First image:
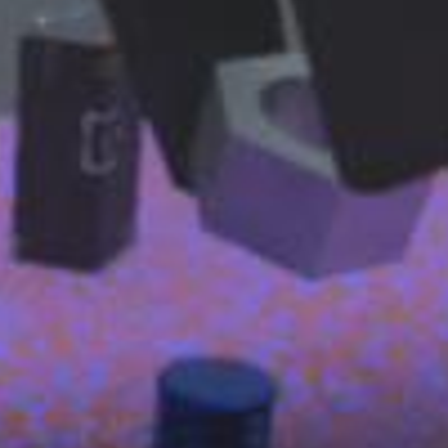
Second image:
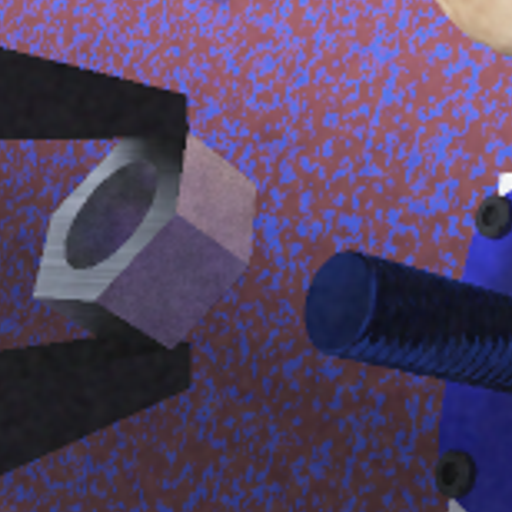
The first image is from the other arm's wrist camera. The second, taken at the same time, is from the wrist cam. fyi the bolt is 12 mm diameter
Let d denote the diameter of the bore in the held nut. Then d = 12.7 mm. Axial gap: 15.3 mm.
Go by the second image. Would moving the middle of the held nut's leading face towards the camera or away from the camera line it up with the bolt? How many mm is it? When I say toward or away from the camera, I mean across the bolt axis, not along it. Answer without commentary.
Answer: towards, 6.7 mm
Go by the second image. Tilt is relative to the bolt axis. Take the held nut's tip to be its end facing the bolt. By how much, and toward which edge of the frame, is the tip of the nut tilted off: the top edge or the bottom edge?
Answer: 18.0° toward the bottom edge
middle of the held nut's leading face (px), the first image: [293, 212]
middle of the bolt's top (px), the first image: [217, 377]
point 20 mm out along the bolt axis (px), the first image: [239, 167]
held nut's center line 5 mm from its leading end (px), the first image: [310, 166]
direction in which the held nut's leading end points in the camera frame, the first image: [-0.24, 0.68, 0.69]
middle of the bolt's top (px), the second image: [337, 301]
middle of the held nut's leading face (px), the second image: [185, 265]
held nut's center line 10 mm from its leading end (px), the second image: [112, 214]
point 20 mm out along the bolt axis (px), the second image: [181, 261]
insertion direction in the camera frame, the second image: [0.65, 0.27, 0.71]
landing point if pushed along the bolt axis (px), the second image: [299, 294]
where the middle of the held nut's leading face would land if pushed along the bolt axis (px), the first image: [275, 367]
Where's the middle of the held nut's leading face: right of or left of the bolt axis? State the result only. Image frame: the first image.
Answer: right
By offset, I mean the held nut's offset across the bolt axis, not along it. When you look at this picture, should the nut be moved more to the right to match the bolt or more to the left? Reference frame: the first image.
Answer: left
